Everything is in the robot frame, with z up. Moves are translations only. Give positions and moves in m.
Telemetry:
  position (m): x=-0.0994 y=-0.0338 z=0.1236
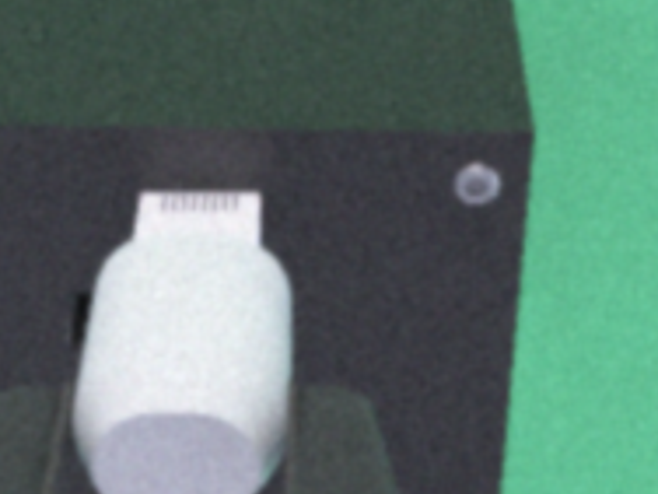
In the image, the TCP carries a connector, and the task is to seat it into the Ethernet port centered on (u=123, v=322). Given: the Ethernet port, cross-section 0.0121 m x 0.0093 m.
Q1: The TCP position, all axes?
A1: x=-0.0994 y=-0.0338 z=0.1236

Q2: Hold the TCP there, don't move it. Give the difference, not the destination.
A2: x=0.0000 y=0.0000 z=0.0000
